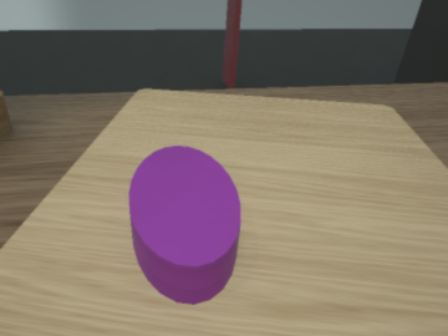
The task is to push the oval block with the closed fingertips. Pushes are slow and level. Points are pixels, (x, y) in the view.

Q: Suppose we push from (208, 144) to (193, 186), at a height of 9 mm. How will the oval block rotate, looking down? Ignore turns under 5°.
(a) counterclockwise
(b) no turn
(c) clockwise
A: b
